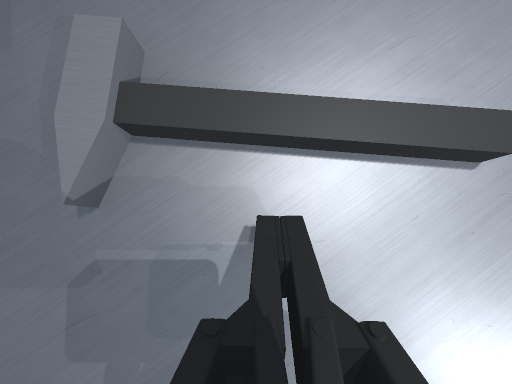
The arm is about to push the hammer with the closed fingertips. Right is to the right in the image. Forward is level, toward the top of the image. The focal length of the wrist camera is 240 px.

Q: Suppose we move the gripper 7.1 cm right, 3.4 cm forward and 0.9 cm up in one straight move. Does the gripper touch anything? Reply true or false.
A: false

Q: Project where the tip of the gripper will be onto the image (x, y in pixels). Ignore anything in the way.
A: (431, 162)

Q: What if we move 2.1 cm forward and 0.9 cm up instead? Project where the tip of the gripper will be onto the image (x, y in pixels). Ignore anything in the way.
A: (279, 190)

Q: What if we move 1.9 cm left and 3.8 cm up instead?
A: (230, 239)

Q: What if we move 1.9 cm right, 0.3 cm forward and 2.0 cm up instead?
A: (329, 229)

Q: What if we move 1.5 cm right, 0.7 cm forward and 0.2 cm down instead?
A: (308, 221)

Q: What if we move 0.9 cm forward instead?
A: (278, 215)

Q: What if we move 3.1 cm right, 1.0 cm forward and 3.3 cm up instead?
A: (372, 211)
